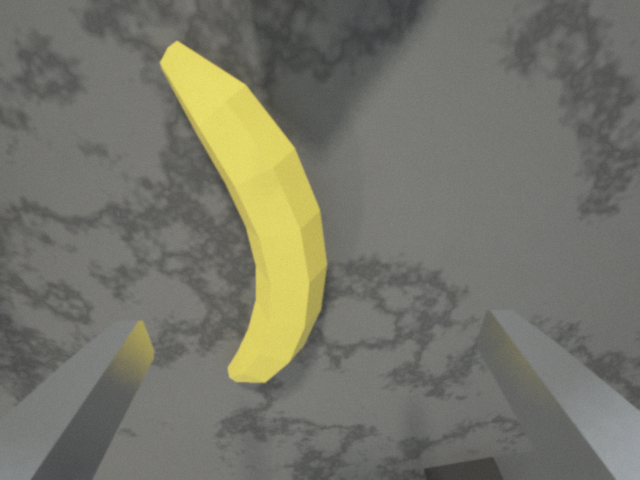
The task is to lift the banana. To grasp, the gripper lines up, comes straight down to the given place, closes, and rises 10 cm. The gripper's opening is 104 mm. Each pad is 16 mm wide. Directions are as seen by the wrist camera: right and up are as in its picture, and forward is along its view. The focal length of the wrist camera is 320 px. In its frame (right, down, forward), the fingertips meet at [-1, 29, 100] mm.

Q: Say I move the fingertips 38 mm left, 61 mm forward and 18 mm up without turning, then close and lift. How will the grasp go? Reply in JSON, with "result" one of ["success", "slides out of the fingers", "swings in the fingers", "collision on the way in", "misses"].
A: {"result": "success"}
